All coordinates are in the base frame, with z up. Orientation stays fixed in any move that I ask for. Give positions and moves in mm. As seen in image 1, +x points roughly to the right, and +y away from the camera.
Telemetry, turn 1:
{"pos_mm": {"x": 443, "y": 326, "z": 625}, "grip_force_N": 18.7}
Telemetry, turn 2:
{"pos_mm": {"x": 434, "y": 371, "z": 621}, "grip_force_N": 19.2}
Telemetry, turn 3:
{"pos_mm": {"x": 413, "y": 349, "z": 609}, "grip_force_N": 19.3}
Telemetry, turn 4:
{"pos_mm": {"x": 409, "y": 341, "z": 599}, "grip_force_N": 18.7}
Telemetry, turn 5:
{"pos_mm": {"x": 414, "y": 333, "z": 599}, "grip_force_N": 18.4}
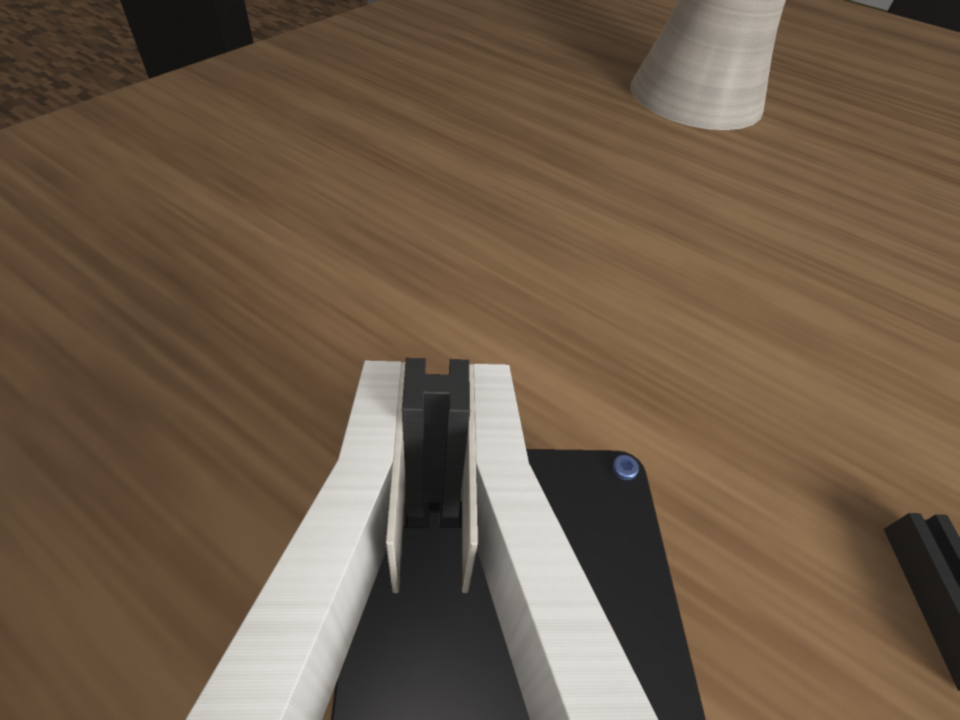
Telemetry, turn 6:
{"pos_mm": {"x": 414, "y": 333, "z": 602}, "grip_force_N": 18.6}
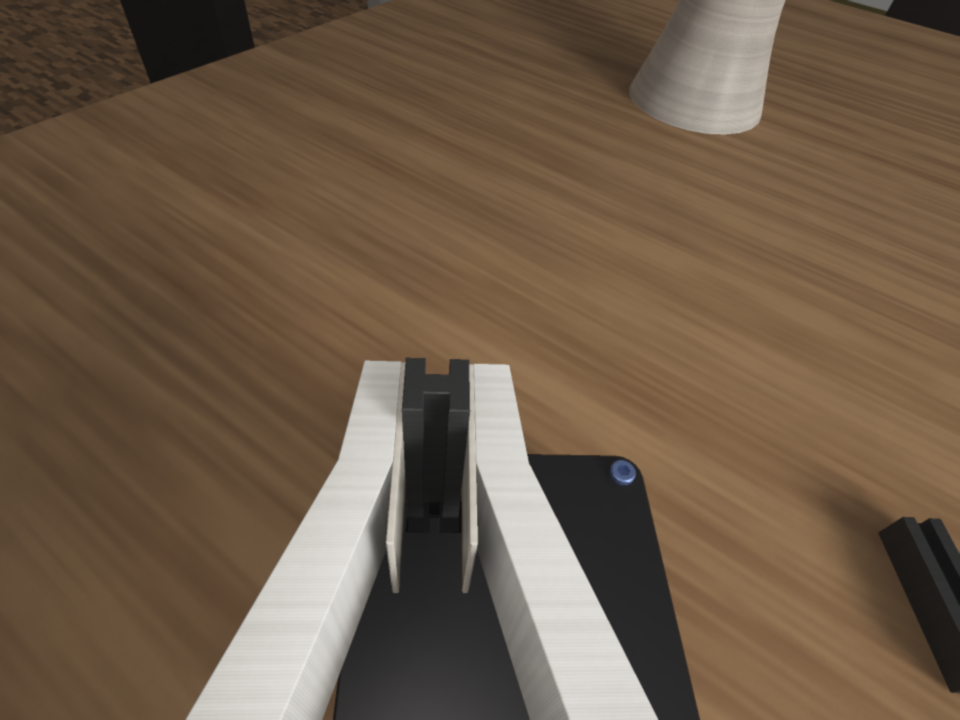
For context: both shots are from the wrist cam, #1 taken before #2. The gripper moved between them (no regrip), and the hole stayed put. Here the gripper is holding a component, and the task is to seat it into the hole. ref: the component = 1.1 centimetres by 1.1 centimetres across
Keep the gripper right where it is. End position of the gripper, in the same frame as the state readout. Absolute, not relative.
{"x": 414, "y": 333, "z": 602}
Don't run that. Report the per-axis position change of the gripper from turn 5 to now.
{"x": 0, "y": 0, "z": 3}
